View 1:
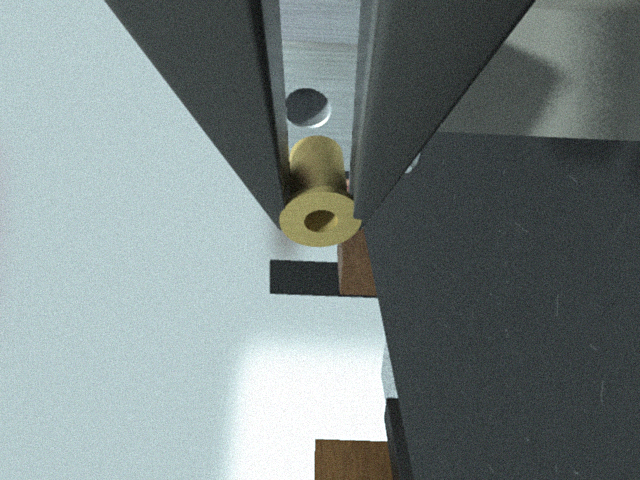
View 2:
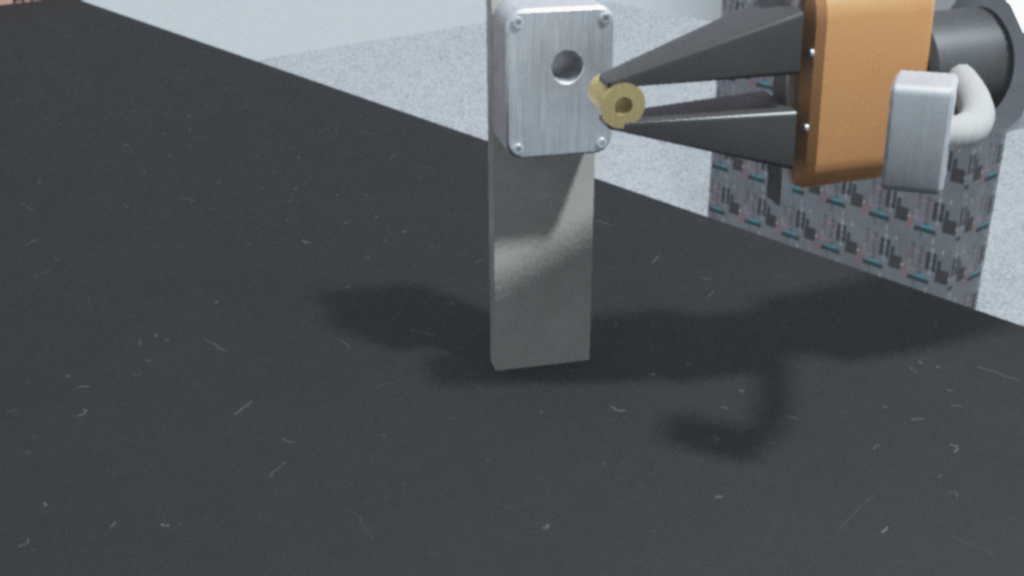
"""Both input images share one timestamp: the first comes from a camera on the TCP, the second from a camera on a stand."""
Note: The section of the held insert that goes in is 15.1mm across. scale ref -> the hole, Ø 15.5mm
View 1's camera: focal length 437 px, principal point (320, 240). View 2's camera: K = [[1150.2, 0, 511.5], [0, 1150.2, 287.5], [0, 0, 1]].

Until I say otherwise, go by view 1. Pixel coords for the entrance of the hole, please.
(307, 108)
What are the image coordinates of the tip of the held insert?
(316, 157)
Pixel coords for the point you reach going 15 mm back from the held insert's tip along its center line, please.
(318, 194)
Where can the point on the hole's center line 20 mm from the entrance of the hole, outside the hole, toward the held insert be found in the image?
(304, 149)
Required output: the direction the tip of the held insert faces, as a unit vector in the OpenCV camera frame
[-0.05, -0.77, 0.64]
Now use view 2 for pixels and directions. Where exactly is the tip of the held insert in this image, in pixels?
(603, 89)
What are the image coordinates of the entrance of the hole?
(567, 66)
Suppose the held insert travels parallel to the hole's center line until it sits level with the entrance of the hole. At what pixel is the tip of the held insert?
(583, 73)
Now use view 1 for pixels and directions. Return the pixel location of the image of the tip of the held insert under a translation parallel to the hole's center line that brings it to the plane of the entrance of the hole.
(318, 89)
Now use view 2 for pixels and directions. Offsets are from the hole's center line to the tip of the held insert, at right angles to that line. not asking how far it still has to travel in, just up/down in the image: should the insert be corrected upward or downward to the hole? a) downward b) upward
b
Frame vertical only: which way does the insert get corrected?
Toward the top
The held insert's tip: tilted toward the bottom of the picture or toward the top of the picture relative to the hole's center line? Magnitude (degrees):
4.0° up
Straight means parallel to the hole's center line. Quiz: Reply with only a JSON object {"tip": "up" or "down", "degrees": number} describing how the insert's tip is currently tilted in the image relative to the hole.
{"tip": "up", "degrees": 4.0}
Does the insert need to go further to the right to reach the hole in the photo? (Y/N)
N
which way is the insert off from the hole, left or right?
right
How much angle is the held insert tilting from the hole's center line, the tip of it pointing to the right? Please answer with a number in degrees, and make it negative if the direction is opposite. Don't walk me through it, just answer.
-3.9
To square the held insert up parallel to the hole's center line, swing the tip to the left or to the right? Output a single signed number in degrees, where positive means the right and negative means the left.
3.9
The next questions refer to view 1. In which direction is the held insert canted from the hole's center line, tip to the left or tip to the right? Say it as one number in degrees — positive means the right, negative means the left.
-3.9
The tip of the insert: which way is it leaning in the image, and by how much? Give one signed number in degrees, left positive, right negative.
3.9°
